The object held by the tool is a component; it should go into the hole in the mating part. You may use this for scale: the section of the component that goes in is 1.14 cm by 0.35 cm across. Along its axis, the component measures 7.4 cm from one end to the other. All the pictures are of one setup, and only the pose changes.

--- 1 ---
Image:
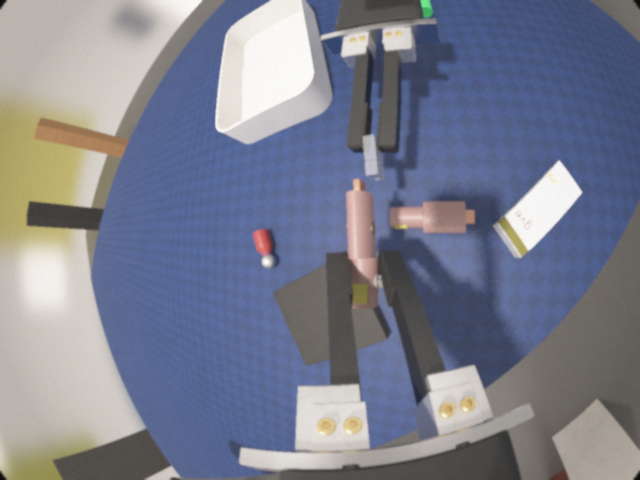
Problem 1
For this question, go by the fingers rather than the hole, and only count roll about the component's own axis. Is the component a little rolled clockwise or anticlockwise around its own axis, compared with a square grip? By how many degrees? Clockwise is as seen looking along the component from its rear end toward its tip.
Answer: 27.9° anticlockwise

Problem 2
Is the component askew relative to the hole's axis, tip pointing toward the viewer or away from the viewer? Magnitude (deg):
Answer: 1.4° toward

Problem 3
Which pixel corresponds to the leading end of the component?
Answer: (359, 181)

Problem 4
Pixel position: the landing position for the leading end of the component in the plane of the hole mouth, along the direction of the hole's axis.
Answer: (359, 174)

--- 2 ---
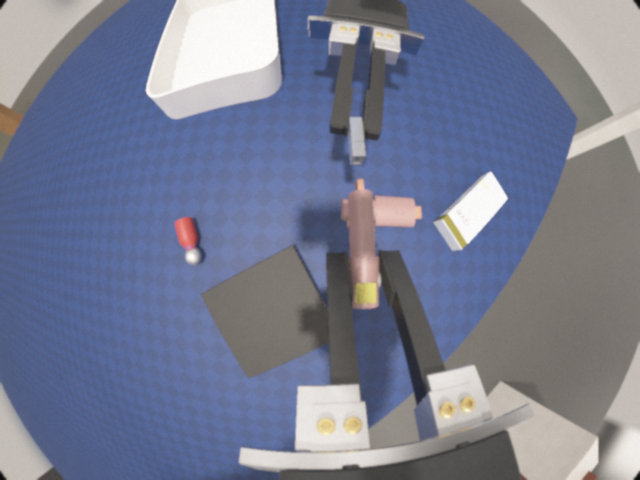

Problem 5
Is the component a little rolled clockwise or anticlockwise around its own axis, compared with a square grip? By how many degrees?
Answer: 0.0°

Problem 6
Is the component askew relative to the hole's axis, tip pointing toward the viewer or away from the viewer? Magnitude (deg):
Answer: 0.0°

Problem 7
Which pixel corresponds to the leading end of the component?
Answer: (359, 181)

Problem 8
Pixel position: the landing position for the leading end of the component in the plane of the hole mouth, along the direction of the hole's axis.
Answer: (357, 160)

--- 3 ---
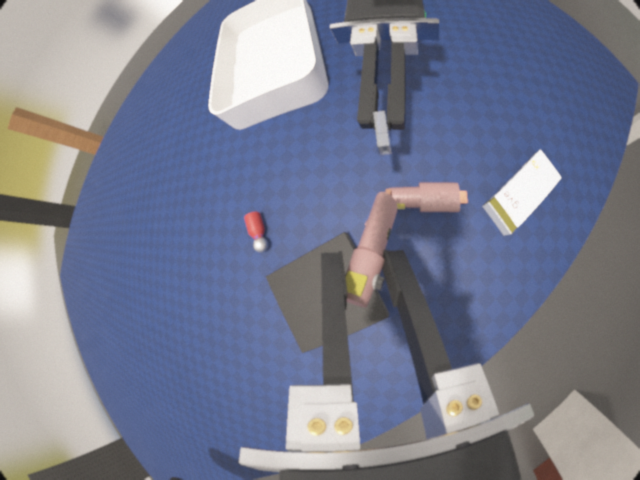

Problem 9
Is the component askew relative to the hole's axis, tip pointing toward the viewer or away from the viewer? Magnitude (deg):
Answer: 21.6° away

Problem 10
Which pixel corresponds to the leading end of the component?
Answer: (389, 193)

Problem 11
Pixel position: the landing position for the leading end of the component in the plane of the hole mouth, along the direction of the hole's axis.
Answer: (385, 151)

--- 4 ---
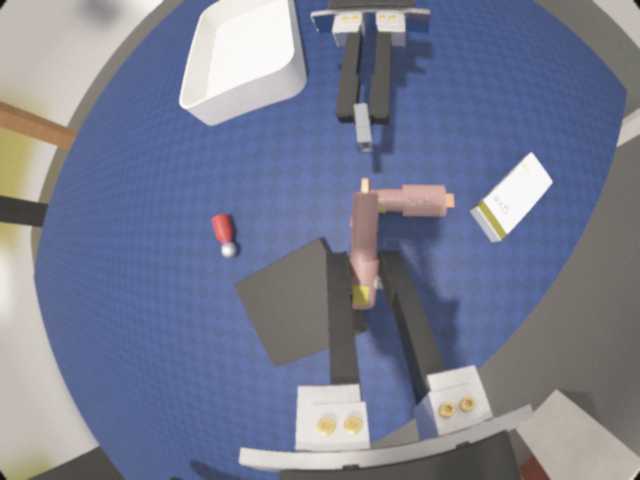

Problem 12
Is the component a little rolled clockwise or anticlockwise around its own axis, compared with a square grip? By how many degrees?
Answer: 17.8° anticlockwise

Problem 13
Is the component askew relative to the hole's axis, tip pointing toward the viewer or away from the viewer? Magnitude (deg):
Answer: 9.4° toward

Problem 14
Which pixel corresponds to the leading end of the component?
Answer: (366, 179)

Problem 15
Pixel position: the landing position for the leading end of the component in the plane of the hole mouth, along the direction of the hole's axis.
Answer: (363, 146)

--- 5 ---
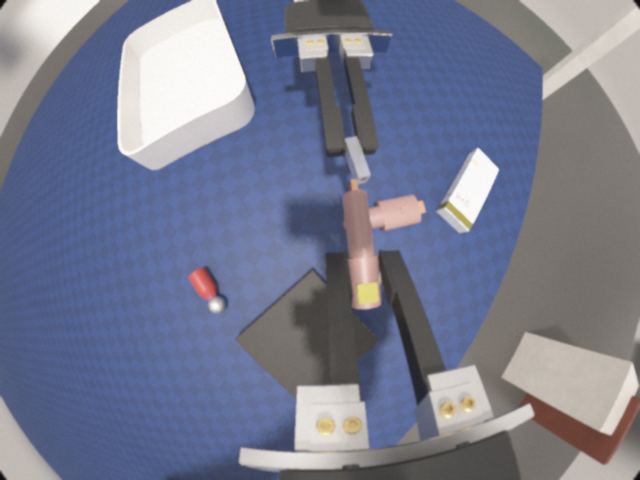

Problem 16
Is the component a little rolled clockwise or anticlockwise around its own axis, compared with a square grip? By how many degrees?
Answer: 0.1° clockwise

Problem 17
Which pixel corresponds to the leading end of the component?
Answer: (352, 181)

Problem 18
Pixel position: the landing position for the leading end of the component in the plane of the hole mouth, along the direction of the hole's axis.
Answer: (352, 181)

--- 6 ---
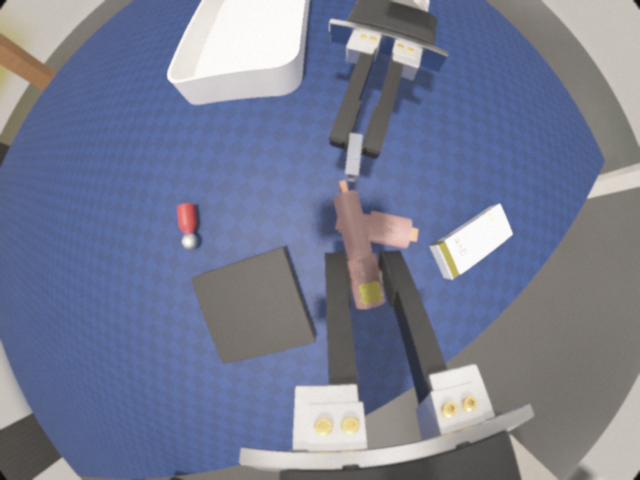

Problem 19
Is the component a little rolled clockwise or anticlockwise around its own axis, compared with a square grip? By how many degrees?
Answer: 0.3° anticlockwise

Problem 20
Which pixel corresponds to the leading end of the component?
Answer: (341, 183)

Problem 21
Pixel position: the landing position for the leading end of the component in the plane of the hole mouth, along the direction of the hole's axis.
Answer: (342, 175)
